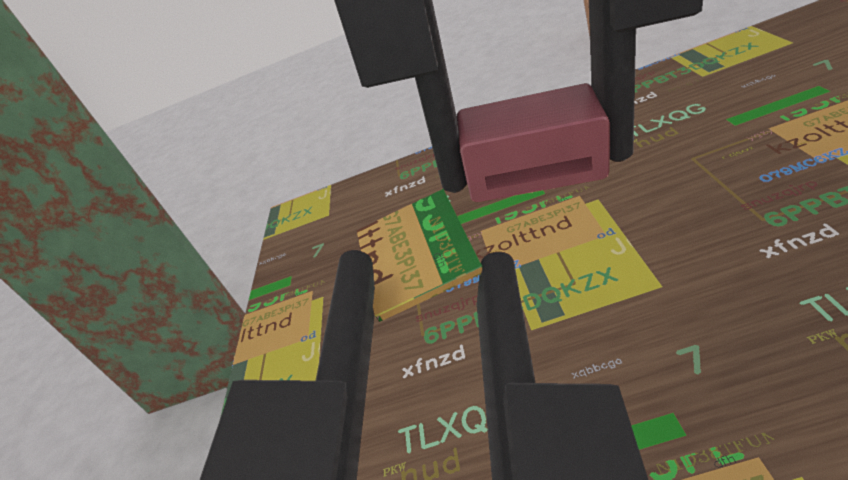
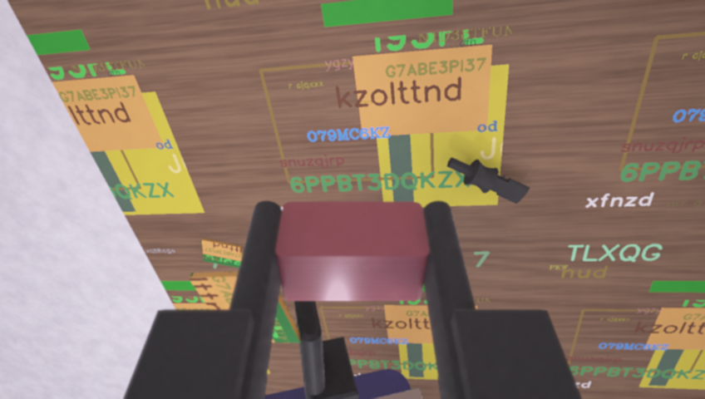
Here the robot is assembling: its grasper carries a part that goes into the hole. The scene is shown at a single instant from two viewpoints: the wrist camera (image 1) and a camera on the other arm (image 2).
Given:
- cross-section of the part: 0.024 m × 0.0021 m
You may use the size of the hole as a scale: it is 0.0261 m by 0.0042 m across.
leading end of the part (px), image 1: (401, 212)
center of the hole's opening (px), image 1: (538, 173)
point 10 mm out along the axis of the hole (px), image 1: (545, 198)
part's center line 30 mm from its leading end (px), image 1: (427, 288)
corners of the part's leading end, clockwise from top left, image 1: (356, 229), (443, 188), (446, 194), (360, 235)
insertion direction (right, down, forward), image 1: [-0.01, -0.67, 0.74]
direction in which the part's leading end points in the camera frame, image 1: [-0.22, -0.56, 0.80]
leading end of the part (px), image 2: (227, 273)
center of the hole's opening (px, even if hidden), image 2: (353, 263)
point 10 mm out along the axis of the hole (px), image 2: (353, 286)
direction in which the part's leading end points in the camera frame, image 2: [-0.23, -0.76, -0.61]
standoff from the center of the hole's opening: 5 mm
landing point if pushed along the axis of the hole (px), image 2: (223, 262)
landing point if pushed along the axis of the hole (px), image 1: (401, 200)
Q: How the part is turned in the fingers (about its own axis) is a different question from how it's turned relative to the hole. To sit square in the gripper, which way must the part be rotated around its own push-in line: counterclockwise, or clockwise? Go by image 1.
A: It must be rotated clockwise, by 23 degrees.
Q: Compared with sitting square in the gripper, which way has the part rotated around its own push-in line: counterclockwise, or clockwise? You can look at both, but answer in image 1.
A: It has rotated counterclockwise, by 23 degrees.
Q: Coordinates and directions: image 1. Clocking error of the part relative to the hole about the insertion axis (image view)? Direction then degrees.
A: CCW 9 deg
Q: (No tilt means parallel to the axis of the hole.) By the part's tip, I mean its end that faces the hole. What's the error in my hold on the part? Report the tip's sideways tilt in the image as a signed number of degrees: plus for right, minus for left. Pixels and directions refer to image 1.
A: -13°
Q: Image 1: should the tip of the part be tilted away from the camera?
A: no
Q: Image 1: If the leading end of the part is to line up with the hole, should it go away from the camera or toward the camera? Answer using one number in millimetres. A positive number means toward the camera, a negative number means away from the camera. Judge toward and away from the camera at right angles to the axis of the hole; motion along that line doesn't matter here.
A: 3
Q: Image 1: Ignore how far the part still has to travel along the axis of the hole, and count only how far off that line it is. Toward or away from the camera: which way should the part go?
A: Toward the camera
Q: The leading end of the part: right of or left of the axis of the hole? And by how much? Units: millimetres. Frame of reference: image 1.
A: left, 35 mm
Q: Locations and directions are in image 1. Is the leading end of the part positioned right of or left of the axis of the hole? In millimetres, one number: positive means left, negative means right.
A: 35
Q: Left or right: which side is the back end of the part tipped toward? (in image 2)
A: Right
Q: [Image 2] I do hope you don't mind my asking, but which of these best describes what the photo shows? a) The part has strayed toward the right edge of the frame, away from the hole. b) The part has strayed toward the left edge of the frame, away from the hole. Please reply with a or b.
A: b
